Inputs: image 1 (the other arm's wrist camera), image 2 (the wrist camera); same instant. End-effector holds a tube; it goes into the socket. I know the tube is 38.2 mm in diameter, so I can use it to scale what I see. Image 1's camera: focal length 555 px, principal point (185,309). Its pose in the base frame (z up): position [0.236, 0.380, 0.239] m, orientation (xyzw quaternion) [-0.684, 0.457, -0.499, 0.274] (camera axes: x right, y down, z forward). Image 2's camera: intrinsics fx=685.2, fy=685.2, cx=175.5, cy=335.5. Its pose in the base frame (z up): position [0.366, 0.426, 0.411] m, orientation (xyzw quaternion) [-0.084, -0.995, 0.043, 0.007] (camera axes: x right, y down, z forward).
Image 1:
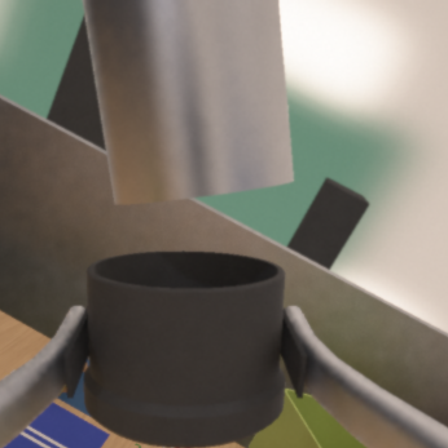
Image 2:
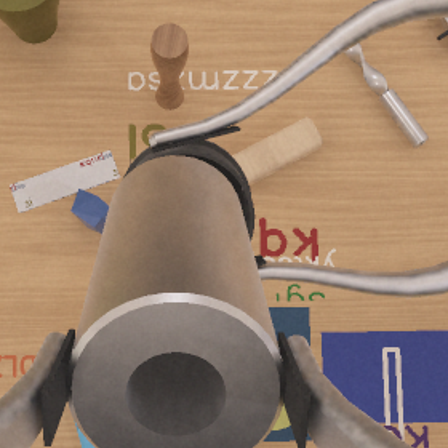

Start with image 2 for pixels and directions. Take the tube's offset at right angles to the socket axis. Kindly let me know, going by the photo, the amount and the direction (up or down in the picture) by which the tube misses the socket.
Up, 2.9 mm
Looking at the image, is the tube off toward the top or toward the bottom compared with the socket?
It's off toward the top of the image.
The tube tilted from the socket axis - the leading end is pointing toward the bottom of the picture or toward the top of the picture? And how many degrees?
8° up
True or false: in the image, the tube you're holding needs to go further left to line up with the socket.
False
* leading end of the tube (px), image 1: (203,191)
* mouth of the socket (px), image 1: (185,267)
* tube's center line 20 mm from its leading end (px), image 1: (191,93)
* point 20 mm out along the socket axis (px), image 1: (187,172)
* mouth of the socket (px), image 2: (185,221)
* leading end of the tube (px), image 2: (175,222)
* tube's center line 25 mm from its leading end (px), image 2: (175,256)
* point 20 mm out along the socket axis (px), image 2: (185,235)
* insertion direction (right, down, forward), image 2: [0.01, -0.35, 0.93]
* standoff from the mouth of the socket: 16.0 mm
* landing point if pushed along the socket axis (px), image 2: (175,212)
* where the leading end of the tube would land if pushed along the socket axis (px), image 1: (201,265)
